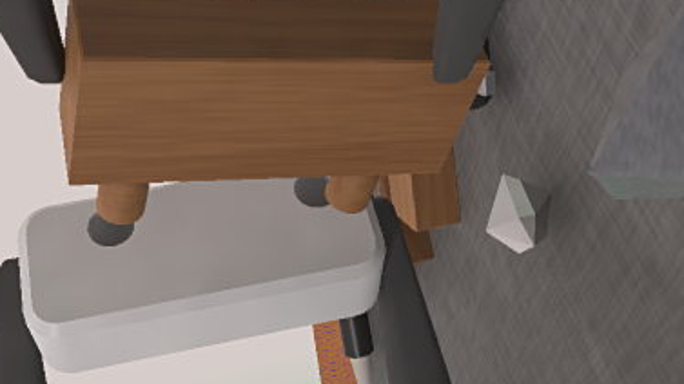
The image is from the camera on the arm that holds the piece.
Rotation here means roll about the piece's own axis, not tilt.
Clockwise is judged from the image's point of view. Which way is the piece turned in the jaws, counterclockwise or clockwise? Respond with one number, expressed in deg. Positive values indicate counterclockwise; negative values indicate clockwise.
14
